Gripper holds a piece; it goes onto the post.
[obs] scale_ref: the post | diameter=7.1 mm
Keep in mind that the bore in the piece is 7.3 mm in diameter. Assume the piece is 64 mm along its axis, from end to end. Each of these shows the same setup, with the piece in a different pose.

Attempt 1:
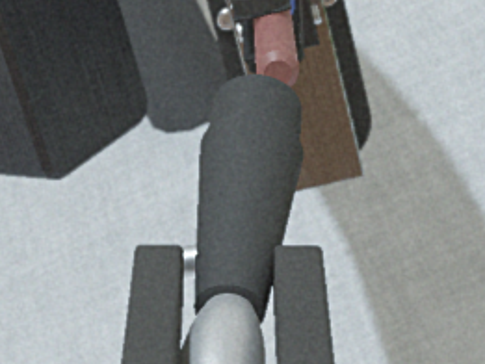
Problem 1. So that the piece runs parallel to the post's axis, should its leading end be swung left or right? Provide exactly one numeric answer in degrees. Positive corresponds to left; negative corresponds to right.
7
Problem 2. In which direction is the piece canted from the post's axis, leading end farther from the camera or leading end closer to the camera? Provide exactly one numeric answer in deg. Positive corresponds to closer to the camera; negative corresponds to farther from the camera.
17
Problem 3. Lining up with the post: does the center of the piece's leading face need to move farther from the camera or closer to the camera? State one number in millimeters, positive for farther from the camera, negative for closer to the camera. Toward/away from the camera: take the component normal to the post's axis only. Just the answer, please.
-0.8
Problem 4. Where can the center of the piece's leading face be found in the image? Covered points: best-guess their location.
[257, 109]
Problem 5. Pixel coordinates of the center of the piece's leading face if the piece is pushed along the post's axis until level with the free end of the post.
[255, 79]

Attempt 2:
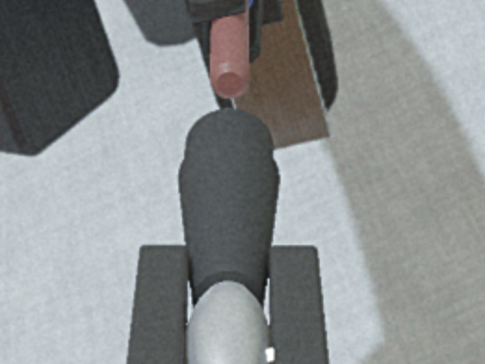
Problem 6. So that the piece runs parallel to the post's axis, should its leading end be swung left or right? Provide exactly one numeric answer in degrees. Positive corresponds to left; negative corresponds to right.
0
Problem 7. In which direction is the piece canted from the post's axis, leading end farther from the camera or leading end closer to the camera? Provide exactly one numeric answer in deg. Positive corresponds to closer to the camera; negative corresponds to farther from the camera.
0
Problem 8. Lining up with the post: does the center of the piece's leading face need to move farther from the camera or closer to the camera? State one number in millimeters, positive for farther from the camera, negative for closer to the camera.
0.0
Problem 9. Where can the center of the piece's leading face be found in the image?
[229, 146]
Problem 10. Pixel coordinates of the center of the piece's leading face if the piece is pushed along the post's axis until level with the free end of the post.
[229, 83]

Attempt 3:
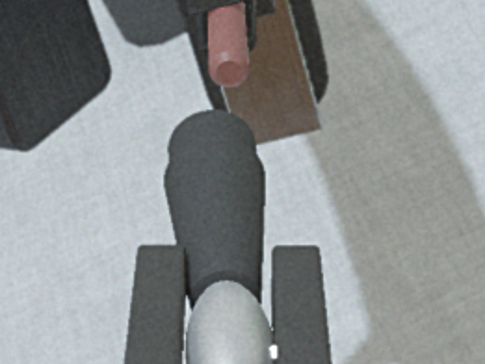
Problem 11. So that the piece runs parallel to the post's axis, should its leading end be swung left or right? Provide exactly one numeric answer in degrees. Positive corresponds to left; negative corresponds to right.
-2
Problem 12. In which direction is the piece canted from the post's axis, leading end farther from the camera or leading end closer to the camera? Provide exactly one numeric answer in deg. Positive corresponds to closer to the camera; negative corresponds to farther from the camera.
0
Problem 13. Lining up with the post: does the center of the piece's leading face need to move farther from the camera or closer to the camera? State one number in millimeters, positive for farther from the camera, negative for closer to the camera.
-1.9
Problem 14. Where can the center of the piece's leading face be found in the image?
[211, 148]
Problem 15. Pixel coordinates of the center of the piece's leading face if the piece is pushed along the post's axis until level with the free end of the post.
[210, 82]

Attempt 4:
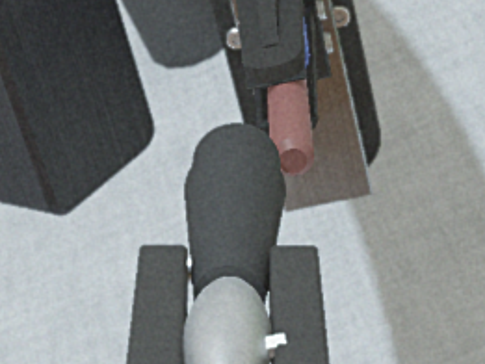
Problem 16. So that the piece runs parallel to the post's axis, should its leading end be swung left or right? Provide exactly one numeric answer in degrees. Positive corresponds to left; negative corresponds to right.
1
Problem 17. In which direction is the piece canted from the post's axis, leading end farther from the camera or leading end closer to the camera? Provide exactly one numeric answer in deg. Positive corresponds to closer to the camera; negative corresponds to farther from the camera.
-5
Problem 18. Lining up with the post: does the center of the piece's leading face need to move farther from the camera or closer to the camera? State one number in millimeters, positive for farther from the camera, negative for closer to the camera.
0.9
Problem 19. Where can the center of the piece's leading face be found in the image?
[236, 162]
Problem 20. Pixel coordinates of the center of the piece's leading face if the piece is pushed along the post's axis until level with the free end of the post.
[236, 158]
